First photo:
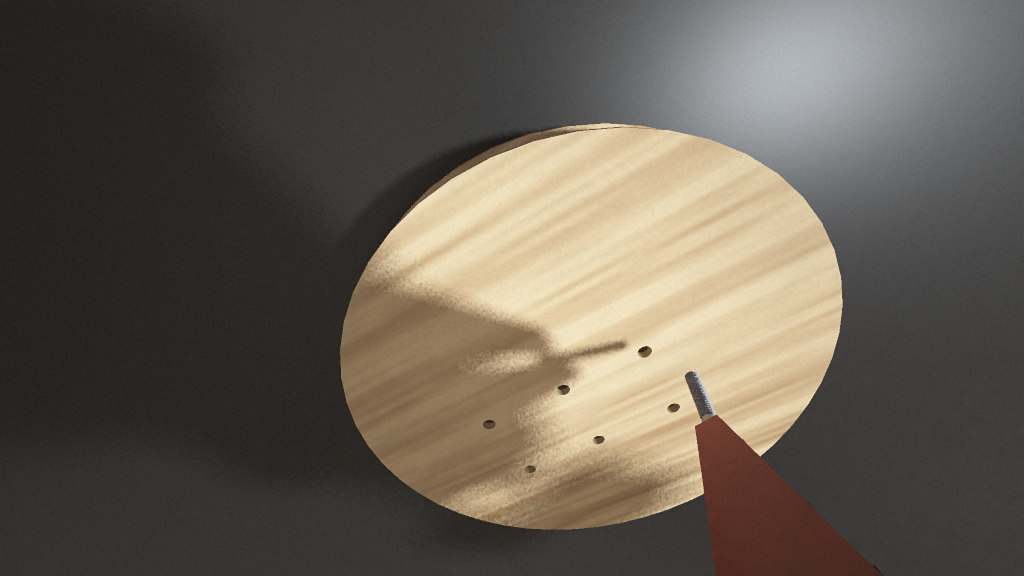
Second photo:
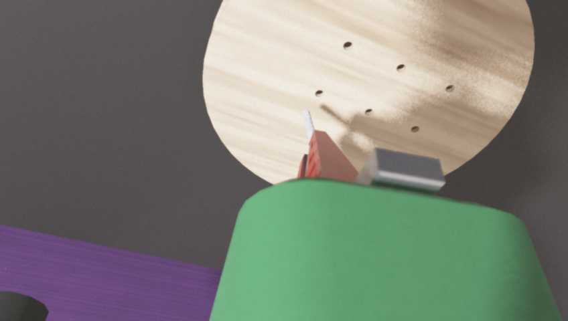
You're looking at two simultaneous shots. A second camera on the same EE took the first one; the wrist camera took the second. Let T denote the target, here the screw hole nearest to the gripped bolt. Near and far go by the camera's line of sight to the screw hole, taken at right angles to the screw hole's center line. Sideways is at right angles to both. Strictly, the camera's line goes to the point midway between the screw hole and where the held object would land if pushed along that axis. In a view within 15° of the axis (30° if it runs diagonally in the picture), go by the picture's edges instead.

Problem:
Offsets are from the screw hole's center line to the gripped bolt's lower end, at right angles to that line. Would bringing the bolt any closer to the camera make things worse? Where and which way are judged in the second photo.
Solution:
Yes
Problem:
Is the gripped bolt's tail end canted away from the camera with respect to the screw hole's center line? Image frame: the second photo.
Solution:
Yes
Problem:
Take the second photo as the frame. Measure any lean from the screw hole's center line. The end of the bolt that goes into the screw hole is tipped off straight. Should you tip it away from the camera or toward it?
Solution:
away
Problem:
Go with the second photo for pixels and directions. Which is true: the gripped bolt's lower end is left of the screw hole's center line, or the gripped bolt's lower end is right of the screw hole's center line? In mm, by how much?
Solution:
Left, 5.7 mm
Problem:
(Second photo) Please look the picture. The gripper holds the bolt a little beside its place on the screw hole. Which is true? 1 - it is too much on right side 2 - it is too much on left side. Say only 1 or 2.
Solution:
2
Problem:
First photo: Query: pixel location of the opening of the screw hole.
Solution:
(644, 352)
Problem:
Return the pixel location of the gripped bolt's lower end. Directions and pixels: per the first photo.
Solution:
(691, 375)
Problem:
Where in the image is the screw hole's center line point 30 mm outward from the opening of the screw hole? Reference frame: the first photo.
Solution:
(706, 454)
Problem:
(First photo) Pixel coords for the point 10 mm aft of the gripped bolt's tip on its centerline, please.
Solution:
(707, 413)
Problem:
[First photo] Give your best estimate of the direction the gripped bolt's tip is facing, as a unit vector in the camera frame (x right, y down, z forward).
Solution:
[0.10, -0.55, 0.83]
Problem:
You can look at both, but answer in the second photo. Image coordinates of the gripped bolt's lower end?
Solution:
(305, 112)
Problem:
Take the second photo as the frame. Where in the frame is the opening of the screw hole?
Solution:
(319, 93)
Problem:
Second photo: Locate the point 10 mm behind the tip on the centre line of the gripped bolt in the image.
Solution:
(310, 131)
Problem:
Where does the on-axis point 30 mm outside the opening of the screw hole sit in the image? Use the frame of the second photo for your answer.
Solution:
(323, 144)
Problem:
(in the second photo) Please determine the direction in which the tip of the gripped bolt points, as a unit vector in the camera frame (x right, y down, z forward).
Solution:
[-0.15, -0.75, 0.64]
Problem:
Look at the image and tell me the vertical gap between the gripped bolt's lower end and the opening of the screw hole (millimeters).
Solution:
13.8 mm
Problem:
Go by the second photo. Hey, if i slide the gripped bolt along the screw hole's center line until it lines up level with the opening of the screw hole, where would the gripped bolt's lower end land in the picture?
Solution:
(305, 91)
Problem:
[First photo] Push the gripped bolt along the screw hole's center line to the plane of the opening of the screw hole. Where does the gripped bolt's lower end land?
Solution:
(664, 338)
